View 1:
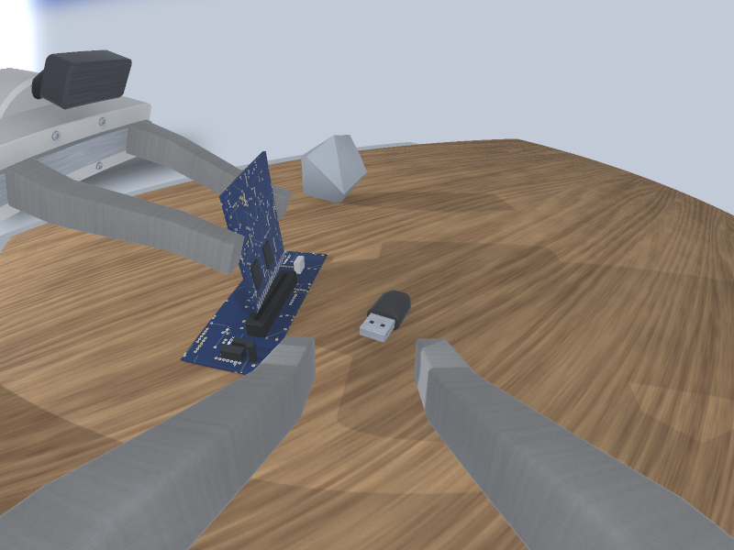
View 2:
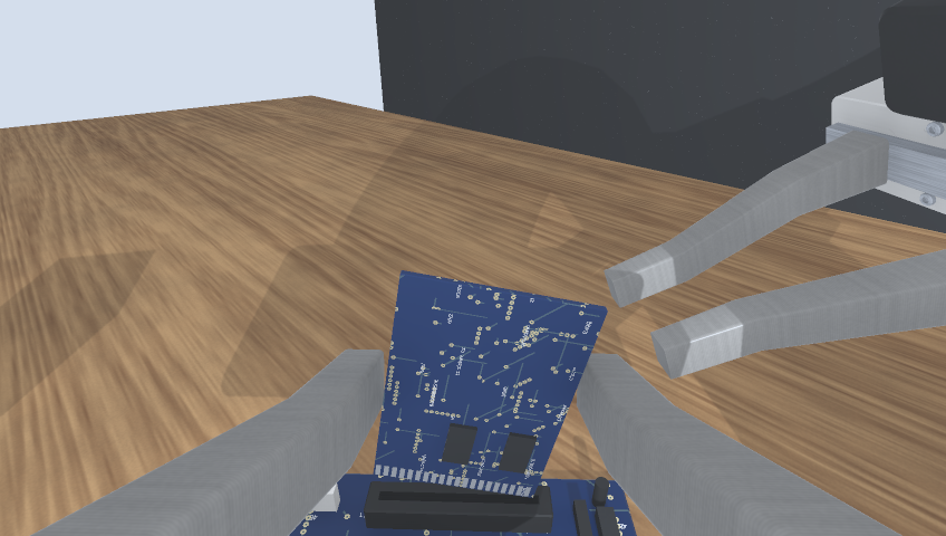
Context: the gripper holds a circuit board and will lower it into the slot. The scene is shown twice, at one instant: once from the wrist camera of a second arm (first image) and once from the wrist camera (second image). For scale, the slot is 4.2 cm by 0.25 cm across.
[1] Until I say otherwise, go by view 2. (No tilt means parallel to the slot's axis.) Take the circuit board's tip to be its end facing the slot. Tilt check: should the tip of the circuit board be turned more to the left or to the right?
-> right

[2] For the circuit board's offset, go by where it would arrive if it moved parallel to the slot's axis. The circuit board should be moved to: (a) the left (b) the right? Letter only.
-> b

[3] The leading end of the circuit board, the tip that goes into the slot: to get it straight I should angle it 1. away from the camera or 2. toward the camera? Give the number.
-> 2

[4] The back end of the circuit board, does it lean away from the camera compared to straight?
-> No

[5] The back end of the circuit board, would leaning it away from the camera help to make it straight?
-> Yes
